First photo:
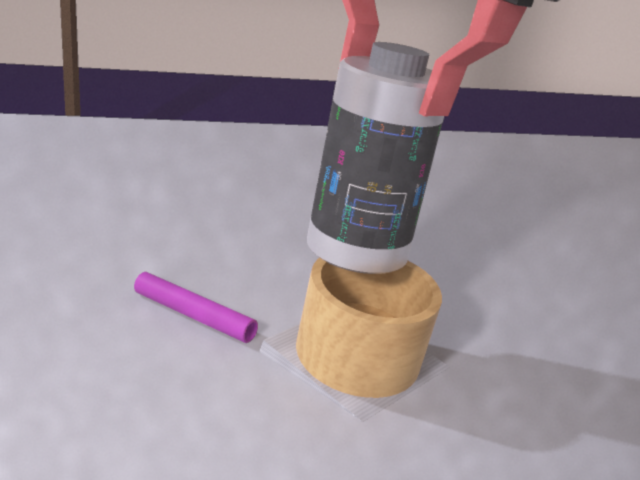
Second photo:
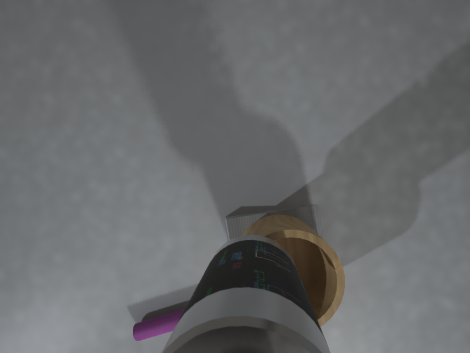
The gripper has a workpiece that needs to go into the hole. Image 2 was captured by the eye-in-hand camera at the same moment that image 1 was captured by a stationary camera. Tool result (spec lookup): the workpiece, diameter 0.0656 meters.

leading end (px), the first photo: (356, 250)
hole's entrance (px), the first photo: (376, 283)
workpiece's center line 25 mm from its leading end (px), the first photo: (364, 215)
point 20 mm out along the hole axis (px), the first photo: (384, 255)
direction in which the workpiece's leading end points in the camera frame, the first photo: [-0.17, 0.90, 0.40]
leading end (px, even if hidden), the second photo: (252, 278)
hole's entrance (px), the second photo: (290, 283)
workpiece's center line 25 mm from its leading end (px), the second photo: (251, 293)
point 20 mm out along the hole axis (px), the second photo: (296, 296)
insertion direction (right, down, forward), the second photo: [0.01, -0.06, 1.00]
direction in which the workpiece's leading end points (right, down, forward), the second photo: [0.08, -0.01, 1.00]
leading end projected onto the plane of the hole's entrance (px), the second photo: (251, 276)
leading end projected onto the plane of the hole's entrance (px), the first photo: (355, 257)

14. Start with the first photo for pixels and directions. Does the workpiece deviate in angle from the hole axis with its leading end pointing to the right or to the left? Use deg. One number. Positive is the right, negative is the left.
1

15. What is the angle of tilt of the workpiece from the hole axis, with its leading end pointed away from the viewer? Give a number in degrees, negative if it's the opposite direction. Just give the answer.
-5

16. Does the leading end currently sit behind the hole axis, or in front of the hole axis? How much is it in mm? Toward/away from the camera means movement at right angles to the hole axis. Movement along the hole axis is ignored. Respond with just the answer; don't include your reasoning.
24 mm behind

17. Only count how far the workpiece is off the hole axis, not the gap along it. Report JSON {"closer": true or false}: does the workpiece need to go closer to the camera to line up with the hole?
{"closer": true}

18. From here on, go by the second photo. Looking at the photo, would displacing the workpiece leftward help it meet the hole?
No

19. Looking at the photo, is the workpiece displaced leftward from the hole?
Yes
